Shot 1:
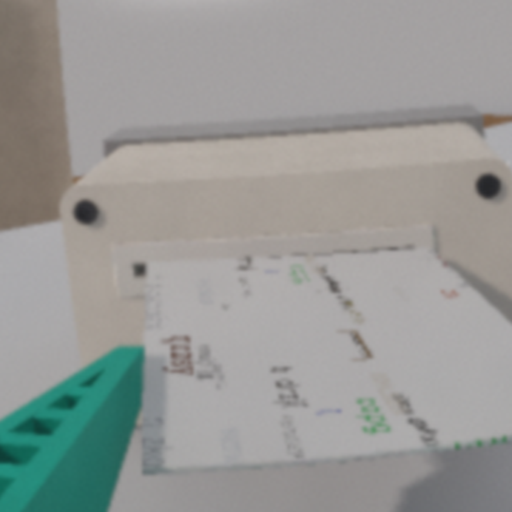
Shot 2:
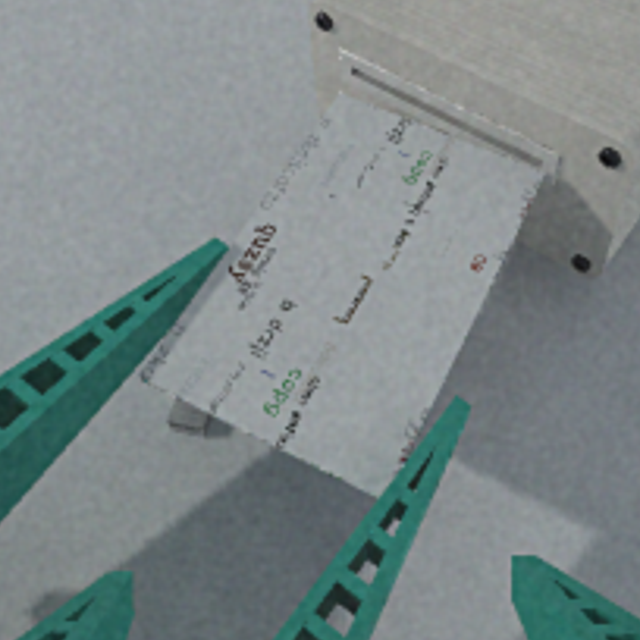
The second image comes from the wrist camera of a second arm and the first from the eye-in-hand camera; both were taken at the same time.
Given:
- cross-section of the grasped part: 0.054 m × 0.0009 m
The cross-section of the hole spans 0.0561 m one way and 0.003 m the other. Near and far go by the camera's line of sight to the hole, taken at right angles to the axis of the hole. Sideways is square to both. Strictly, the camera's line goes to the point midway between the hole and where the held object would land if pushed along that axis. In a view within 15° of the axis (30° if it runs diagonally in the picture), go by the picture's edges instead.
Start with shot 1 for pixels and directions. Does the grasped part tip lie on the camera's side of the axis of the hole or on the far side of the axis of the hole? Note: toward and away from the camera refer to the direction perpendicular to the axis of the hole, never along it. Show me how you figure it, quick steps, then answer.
Shot 1: tip at (290, 258), hole at (272, 263)
Shot 2: tip at (439, 132), hole at (442, 115)
Let g be the gap along the axis, d the offset away from shot 1's camera, and s the offset to the right in shot 1
s ≈ 3.1 mm
In shot 1 it looks -1.7 mm out along the axis: 0.28 g + 0.96 d - 0.03 s = -1.7
In shot 2 it looks 3.3 mm out along the axis: 0.81 g + 0.58 d - 0.12 s = 3.3
Solving: g = 7.2 mm, d = -3.8 mm
=> Camera's side
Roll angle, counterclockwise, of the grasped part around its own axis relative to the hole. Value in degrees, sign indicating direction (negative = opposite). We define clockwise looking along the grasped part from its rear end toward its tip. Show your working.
Across its tip, its midline runs from (154, 263) to (421, 249)
Matched to the hole, that would run from (154, 271) to (421, 242)
So it's rolled about 3° clockwise
=> -3
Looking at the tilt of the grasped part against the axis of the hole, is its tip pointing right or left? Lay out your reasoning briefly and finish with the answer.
Tip at (290, 258)
50 mm back along its center line: (334, 347)
If it were straight, that would be at (277, 352)
The difference has a component of 56.0 px right
At about 7.06 px/mm, that's 56.0 / 7.06 = 7.9 mm
Its rear end leans asin(7.9 / 50) = 9° that way, so its tip points left
=> Left
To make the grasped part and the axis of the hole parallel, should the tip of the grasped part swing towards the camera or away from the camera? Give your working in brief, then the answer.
Tip at (290, 258)
50 mm back along its center line: (334, 347)
If it were straight, that would be at (277, 352)
The difference has a component of 12.7 px towards the camera
At about 6.44 px/mm, that's 12.7 / 6.44 = 2.0 mm
Its rear end leans asin(2.0 / 50) = 2° that way, so its tip points away from the camera
=> Towards
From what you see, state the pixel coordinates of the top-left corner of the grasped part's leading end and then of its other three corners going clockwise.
(154, 261), (421, 247), (421, 252), (154, 265)
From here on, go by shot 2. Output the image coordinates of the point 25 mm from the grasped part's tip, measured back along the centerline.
(395, 207)
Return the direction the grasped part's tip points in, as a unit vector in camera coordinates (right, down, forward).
[0.44, -0.71, 0.55]
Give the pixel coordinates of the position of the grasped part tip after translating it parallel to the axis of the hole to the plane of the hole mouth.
(456, 114)
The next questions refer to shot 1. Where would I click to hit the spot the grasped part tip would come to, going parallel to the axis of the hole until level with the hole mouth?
(291, 248)
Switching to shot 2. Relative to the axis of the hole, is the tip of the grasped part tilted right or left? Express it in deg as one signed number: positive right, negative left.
-9
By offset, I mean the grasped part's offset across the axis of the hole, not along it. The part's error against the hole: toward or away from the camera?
Toward
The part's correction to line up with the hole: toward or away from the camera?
Away
